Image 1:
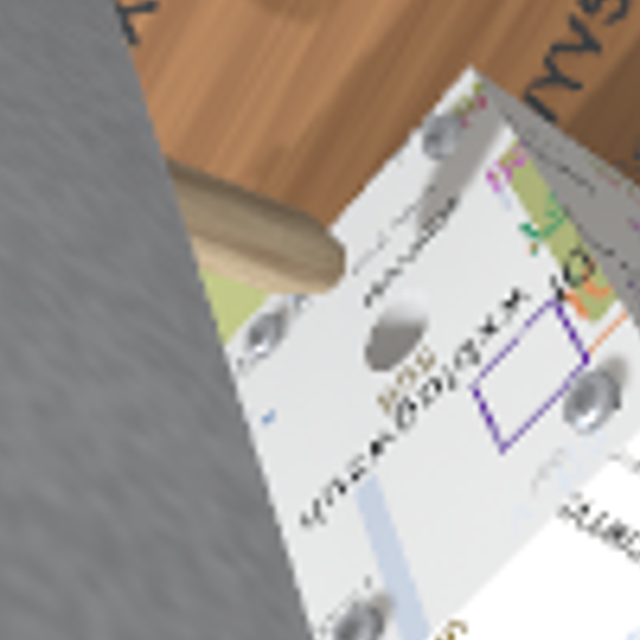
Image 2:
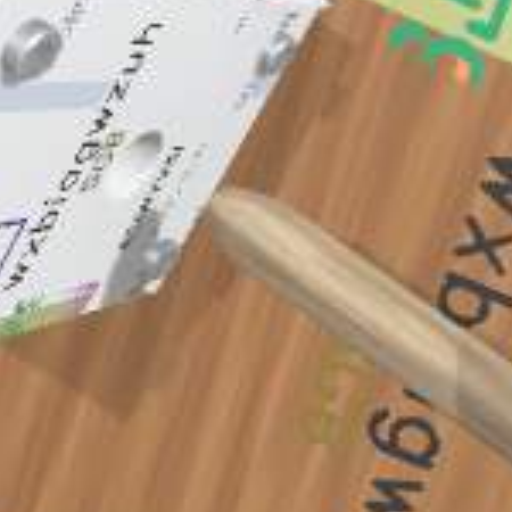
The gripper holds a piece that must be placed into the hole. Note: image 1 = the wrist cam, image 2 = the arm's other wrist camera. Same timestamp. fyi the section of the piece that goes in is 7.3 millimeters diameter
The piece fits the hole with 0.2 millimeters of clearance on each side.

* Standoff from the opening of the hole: 7.1 mm
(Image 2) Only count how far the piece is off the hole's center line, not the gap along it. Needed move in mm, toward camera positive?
3.8 mm
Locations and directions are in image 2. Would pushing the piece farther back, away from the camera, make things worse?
Yes
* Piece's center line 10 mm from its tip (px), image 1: (241, 235)
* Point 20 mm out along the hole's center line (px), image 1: (216, 217)
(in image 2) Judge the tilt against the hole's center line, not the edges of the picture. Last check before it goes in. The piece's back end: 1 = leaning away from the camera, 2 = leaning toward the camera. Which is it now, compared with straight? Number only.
2
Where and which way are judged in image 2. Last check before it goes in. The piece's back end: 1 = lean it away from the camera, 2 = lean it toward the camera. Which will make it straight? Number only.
1
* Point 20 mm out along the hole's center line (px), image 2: (328, 291)
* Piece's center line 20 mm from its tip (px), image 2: (385, 323)
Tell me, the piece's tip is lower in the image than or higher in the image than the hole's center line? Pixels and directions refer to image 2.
Higher
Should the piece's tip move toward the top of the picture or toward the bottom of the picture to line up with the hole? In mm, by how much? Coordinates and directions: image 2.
1.3 mm down
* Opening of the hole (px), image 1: (397, 330)
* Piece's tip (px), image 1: (325, 266)
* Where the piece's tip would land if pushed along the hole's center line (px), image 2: (155, 163)
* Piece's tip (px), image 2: (223, 207)
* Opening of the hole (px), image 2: (133, 166)
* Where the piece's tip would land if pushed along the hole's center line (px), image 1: (386, 305)
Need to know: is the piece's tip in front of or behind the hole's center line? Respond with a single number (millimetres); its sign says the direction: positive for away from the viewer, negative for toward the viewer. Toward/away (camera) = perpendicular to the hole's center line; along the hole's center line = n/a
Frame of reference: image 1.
3.8
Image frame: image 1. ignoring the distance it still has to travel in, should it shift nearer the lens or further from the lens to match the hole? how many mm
nearer the lens, 3.8 mm
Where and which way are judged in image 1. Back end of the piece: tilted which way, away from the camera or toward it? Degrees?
Toward the camera, 15°
